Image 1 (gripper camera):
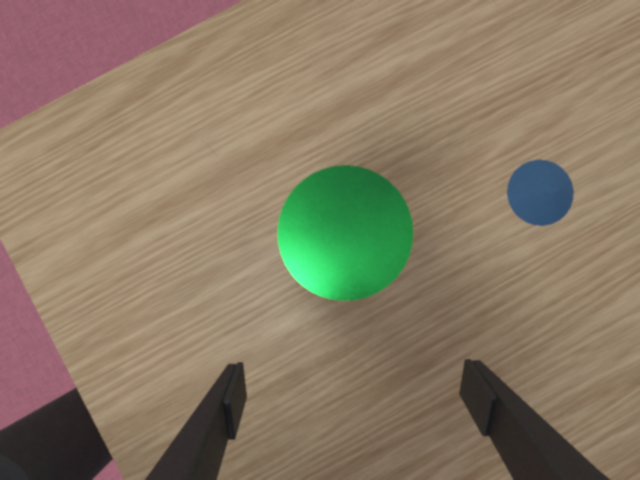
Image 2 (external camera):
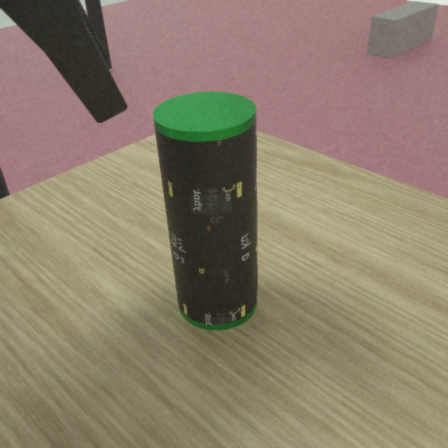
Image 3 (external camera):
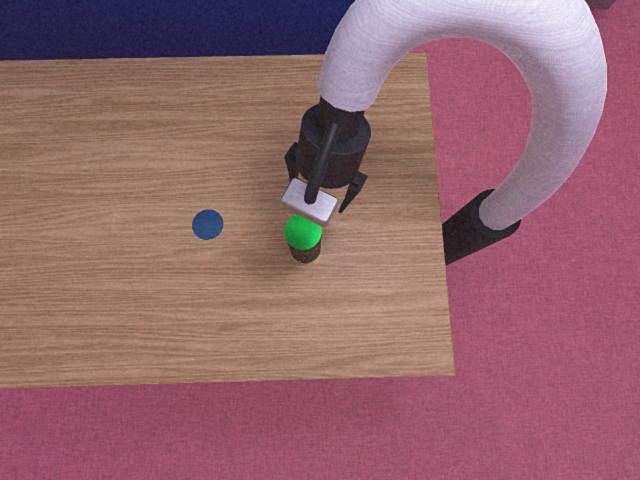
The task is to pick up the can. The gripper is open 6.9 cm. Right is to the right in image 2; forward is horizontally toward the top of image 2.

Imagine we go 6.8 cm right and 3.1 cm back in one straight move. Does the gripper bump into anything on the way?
No
